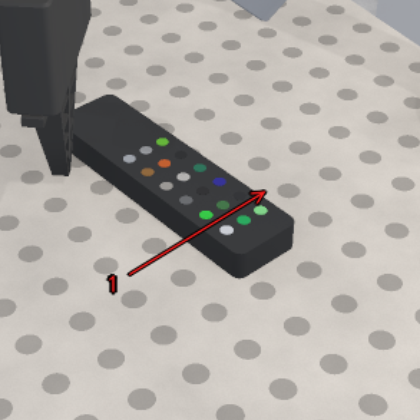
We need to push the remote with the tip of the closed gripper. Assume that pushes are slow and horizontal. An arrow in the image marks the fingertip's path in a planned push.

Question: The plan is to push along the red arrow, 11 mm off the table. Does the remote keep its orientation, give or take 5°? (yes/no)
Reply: no
